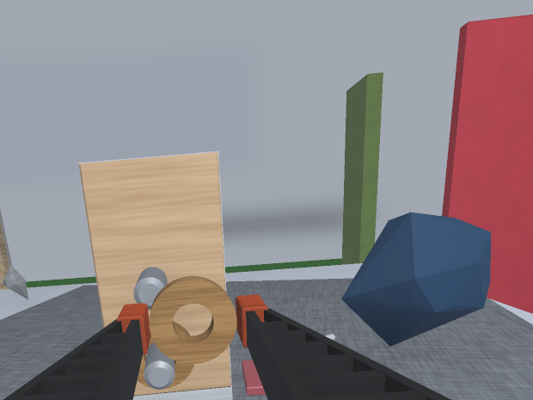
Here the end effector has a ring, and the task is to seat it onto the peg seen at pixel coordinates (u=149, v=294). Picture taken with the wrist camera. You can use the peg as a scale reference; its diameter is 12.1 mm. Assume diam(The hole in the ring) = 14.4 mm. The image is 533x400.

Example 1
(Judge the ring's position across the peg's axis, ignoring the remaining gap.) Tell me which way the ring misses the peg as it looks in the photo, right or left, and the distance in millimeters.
Right, 15.3 millimeters
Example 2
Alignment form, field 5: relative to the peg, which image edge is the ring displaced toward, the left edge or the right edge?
Right edge
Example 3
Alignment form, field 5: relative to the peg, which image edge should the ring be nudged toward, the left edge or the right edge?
Left edge
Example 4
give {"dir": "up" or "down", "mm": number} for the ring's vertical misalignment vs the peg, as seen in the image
{"dir": "down", "mm": 8.1}
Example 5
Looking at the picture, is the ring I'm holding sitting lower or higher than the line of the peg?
lower
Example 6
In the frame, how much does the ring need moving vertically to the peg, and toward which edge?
8.1 mm, toward the top edge
